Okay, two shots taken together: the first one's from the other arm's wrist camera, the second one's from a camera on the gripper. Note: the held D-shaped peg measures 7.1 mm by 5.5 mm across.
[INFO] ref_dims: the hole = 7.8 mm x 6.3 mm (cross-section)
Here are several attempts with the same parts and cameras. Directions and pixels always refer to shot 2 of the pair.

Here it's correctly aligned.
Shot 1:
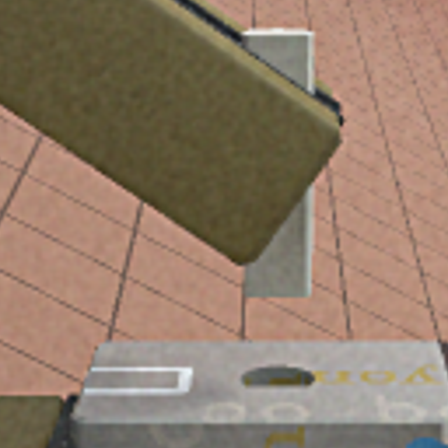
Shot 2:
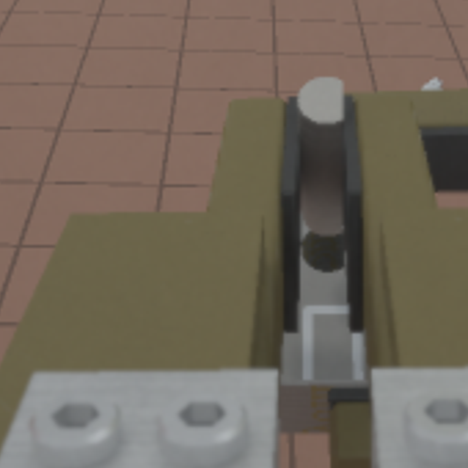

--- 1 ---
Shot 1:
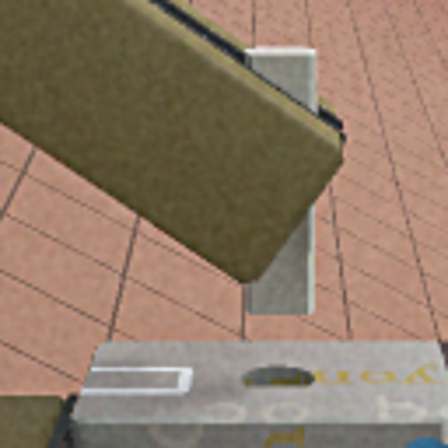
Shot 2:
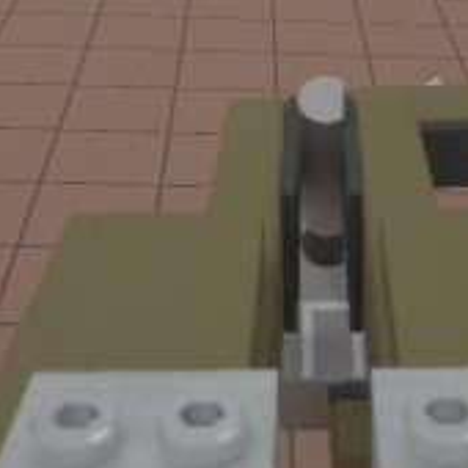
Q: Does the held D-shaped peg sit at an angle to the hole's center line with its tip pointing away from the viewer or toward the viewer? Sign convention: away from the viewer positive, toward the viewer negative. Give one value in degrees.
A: 0
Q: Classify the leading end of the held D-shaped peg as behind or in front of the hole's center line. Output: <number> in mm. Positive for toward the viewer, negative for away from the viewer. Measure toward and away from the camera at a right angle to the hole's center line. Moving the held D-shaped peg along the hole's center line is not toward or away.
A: -0.2
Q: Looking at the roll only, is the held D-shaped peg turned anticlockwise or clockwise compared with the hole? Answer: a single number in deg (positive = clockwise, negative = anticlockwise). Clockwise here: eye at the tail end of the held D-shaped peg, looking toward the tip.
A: 0
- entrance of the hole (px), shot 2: (327, 243)
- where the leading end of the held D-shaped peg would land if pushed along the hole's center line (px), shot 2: (327, 241)

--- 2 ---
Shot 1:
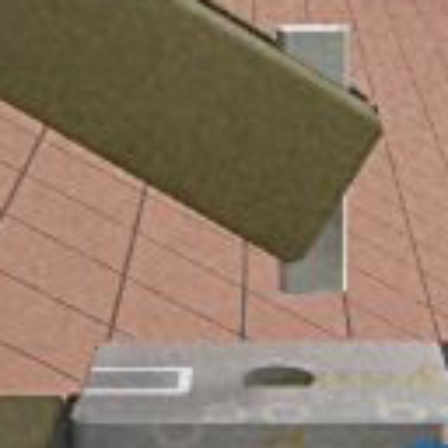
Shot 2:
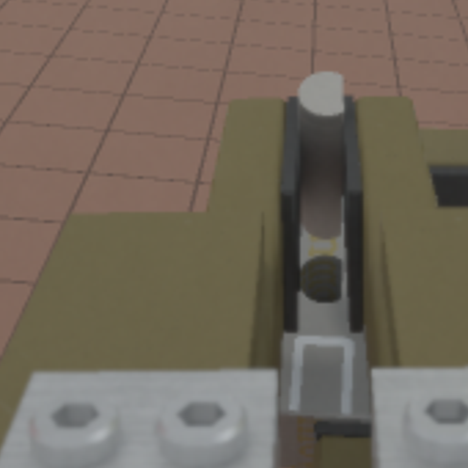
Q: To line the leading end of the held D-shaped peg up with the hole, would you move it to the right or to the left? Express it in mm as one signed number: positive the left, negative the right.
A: 0.2
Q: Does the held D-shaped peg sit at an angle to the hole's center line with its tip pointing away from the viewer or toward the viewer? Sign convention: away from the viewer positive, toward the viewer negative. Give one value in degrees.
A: 0
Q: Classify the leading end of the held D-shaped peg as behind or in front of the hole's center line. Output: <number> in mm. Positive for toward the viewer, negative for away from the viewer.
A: -3.5
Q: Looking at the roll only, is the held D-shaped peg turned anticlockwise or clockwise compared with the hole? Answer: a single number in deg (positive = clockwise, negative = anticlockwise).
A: -4
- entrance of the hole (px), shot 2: (325, 278)
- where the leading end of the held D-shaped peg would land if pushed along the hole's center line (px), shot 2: (326, 257)

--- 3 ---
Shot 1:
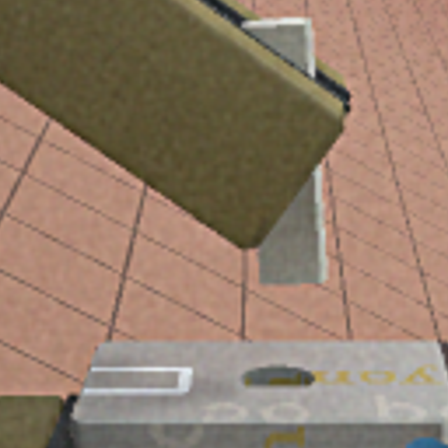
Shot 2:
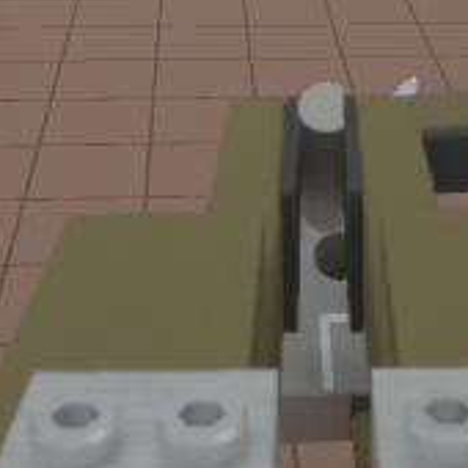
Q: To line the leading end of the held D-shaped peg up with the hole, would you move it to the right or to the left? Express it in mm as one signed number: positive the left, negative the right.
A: -1.9
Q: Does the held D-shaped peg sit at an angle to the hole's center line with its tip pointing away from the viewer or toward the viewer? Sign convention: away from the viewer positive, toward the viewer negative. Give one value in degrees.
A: 4
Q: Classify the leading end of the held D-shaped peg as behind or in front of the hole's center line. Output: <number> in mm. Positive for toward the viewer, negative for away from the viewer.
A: -1.5
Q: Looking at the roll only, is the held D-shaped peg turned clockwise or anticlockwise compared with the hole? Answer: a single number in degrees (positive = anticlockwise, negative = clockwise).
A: -3
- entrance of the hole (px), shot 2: (340, 255)
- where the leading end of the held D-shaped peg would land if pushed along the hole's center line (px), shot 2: (327, 246)
